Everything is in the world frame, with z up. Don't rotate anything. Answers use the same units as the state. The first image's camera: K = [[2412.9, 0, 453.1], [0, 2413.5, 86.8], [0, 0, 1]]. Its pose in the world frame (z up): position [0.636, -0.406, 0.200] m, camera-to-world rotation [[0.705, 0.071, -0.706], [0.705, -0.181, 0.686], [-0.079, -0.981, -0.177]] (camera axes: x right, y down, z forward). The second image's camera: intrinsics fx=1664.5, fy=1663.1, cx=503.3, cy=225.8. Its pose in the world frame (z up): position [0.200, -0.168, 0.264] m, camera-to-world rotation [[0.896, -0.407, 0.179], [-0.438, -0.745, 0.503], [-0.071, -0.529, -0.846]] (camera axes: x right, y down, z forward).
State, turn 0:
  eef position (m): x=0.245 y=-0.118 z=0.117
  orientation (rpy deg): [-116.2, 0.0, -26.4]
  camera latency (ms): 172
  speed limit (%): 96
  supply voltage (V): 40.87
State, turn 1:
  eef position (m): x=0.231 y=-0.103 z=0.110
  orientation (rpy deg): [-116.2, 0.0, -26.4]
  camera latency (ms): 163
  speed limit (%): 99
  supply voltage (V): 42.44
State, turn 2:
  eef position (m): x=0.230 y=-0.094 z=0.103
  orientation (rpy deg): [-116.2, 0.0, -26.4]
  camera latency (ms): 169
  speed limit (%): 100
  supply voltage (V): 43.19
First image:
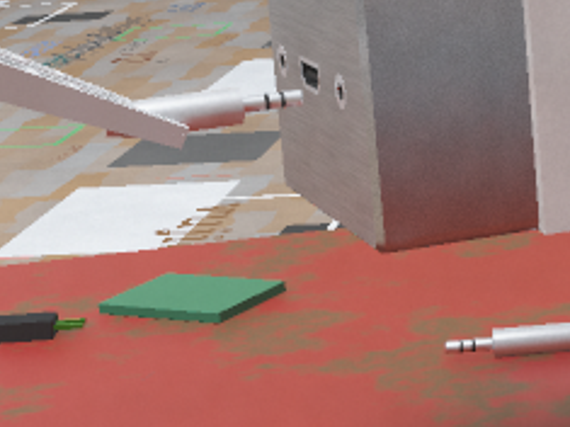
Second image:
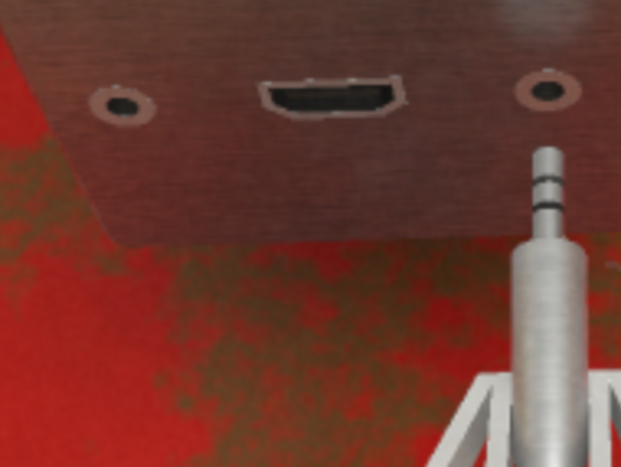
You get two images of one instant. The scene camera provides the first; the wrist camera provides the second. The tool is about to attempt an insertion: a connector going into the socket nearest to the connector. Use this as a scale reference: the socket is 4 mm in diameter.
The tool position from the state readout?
x=0.230 y=-0.094 z=0.103

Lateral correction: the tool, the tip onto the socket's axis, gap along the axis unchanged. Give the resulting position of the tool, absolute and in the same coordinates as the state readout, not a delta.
x=0.230 y=-0.094 z=0.103
